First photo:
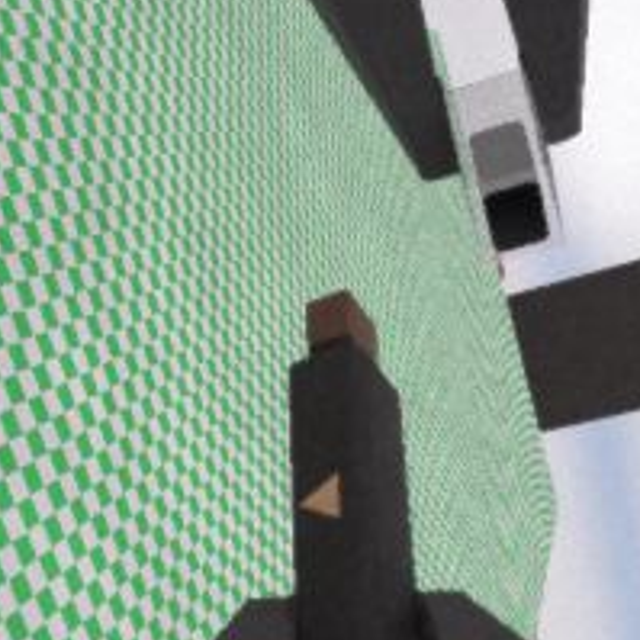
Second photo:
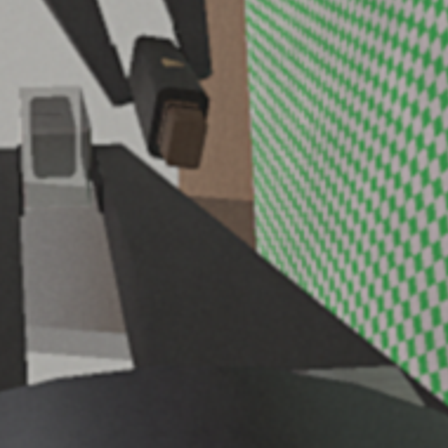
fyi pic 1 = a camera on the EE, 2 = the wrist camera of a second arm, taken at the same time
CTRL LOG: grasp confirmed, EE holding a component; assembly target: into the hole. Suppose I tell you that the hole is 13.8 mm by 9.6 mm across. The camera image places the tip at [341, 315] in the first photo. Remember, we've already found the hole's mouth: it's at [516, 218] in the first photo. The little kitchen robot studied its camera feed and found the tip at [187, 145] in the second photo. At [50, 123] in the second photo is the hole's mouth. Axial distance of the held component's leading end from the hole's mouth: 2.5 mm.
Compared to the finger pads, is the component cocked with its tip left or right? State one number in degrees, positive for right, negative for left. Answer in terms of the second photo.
0
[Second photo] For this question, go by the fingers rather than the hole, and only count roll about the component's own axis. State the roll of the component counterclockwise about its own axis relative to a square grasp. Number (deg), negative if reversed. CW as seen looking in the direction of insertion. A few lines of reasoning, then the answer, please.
Across its tip, its midline runs from [170, 143] to [203, 147]
Square in the fingers, that would run from [170, 150] to [203, 140]
So it's rolled about 27° counterclockwise
So: 27
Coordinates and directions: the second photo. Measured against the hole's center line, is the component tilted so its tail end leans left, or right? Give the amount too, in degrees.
right, 2°
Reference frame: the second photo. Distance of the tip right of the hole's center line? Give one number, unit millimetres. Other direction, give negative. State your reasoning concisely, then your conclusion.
Tip at [187, 145], hole at [50, 123]
Gap along the axis ≈ 2.5 mm
Pushed straight in, it lands at [189, 149]
Its miss has a component of 122.6 px right
Scale that way ≈ 4.21 px/mm
Offset = 122.6 / 4.21 = 29.1 mm
So: 29.1
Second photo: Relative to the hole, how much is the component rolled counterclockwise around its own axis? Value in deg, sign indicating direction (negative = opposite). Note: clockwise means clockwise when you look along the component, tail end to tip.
9
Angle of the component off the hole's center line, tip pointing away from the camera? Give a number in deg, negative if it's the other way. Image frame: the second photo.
-5
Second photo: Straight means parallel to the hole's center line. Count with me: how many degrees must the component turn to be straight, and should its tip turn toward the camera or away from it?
5 degrees, away from the camera.
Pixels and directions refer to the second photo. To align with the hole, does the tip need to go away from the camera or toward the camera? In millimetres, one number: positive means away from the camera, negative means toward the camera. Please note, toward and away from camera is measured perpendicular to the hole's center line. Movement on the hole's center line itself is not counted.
-18.4
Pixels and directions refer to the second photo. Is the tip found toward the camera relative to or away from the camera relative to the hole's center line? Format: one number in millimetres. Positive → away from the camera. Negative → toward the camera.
18.4
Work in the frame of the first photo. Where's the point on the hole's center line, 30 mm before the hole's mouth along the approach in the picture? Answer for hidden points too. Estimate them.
[550, 355]
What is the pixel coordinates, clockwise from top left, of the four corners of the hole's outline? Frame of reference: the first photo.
[480, 195], [539, 178], [550, 239], [495, 255]
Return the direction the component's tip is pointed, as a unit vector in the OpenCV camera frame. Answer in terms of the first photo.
[-0.05, -0.90, 0.44]
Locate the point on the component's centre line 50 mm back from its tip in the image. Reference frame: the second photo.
[161, 88]
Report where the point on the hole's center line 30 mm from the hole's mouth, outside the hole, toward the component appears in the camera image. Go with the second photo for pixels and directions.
[43, 80]
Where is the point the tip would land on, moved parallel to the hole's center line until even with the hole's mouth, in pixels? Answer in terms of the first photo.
[339, 304]
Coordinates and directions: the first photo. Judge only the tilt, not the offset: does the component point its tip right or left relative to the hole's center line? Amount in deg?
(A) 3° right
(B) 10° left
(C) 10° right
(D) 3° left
A
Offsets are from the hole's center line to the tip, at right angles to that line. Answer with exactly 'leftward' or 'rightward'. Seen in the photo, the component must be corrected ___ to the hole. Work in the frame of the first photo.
rightward
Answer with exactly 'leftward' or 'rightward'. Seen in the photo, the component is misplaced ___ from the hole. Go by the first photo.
leftward
